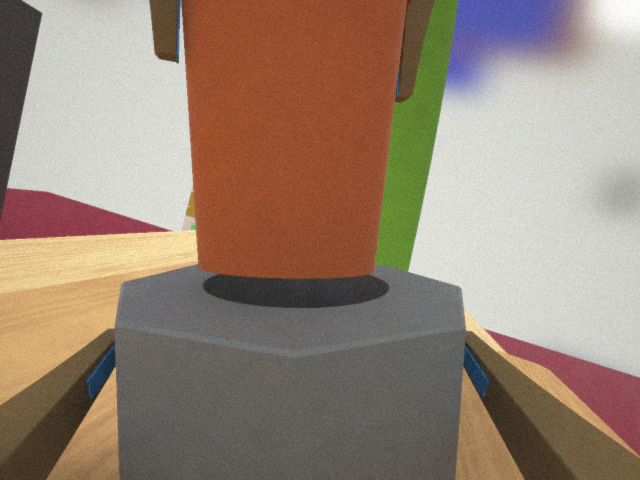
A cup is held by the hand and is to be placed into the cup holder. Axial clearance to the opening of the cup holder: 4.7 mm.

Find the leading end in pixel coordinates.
[287, 267]
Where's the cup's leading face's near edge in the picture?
[286, 278]
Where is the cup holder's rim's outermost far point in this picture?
[296, 265]
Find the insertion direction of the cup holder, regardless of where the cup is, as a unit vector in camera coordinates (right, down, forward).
[-0.03, 0.99, 0.11]
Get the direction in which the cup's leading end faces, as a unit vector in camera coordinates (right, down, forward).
[-0.03, 1.00, 0.02]
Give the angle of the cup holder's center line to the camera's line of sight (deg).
77°
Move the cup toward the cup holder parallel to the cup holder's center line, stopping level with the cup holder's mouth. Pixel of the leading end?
[287, 283]
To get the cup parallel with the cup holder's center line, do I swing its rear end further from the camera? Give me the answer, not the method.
No
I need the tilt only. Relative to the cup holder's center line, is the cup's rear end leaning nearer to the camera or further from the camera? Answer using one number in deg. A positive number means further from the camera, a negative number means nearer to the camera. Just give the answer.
5
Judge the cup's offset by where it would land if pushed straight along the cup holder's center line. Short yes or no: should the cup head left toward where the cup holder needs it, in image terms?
No
